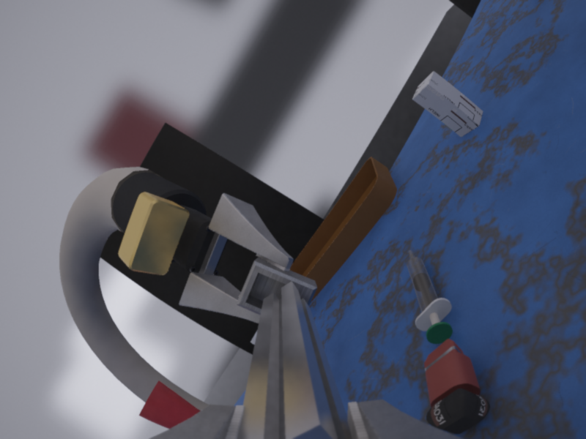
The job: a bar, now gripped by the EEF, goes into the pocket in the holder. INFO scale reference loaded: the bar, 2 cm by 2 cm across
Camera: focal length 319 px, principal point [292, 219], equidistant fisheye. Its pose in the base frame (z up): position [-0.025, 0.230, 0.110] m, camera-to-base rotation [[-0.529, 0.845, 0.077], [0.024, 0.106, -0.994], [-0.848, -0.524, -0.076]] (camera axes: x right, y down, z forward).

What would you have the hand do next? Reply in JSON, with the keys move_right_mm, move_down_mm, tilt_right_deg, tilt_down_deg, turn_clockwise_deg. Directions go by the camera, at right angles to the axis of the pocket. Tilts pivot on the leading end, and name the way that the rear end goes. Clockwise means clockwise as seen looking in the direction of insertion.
{"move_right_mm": -12.1, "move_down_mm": -4.5, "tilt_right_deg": -3, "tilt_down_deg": -1, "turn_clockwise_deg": -34}

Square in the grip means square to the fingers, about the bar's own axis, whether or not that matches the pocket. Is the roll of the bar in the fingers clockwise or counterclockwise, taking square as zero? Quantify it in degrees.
31° counterclockwise

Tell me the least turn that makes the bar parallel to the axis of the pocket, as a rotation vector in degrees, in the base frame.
[3, 0, 0]

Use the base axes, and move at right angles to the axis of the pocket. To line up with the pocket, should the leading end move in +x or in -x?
+x

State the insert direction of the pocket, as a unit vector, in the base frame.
[0.09, -0.99, -0.09]
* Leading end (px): [286, 303]
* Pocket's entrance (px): [267, 294]
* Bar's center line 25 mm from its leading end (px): [287, 316]
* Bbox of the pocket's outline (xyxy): [245, 272, 289, 315]

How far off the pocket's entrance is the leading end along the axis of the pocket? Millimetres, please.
Hard to tell when looking along the axis: about 0 to 17 mm. A look from the side would settle it.
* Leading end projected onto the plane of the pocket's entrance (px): [287, 301]
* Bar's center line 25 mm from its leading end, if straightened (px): [285, 315]
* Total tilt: 3°
